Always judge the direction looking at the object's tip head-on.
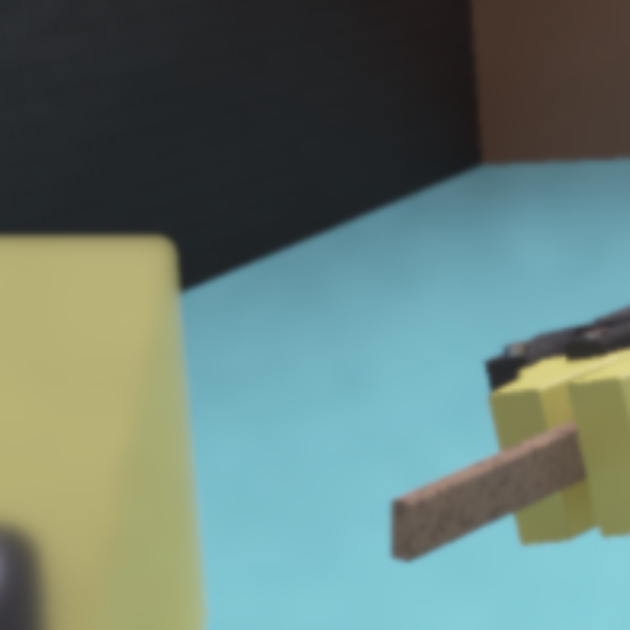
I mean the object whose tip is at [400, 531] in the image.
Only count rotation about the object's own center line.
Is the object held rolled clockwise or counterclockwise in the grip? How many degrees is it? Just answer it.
Clockwise, 15.3°
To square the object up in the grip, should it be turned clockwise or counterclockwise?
Counterclockwise
